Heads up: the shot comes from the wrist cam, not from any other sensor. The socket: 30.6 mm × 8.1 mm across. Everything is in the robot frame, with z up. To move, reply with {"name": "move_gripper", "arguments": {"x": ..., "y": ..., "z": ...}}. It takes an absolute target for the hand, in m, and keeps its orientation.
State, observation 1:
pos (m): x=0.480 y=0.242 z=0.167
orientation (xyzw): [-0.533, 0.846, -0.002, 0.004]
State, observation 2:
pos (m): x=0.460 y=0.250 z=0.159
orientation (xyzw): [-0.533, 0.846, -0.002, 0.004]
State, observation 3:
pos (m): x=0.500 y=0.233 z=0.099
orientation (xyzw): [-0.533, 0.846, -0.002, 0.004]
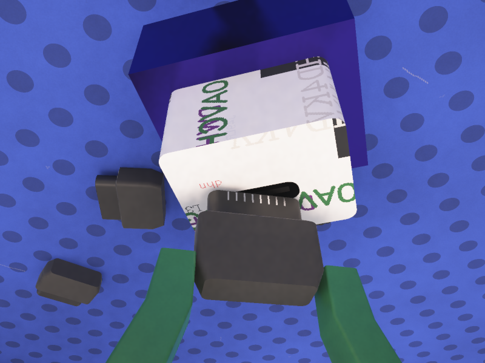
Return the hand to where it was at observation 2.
{"name": "move_gripper", "arguments": {"x": 0.460, "y": 0.250, "z": 0.159}}

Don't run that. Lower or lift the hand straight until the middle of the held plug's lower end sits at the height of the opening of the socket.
{"name": "move_gripper", "arguments": {"x": 0.500, "y": 0.233, "z": 0.097}}
